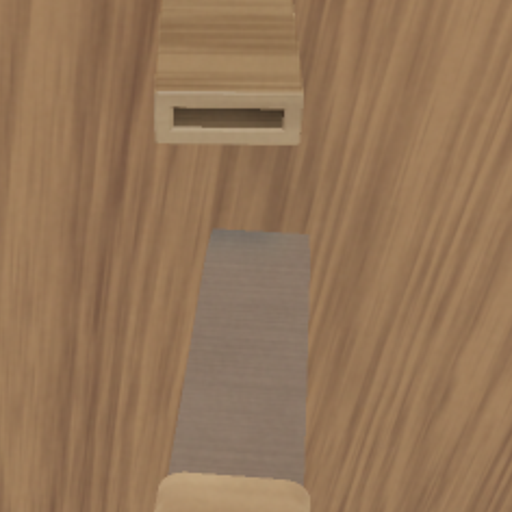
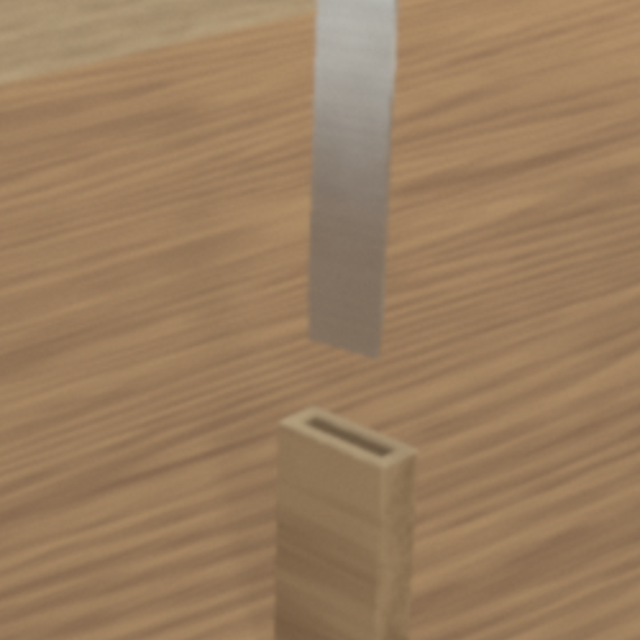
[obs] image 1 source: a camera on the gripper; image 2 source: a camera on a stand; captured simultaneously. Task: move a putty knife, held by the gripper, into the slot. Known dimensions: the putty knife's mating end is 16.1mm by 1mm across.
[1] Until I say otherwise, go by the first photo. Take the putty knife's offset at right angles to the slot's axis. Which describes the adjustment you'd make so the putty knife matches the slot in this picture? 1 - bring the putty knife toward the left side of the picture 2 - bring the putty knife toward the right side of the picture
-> 1
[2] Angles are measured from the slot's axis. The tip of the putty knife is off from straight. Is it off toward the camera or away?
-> away
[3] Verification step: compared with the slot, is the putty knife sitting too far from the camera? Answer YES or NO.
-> YES
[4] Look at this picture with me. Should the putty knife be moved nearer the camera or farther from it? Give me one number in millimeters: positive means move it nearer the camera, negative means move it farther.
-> +8 mm
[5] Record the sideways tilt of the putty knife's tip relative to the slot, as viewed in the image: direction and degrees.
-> Right, 4°
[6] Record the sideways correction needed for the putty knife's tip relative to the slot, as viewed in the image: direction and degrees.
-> Left, 4°
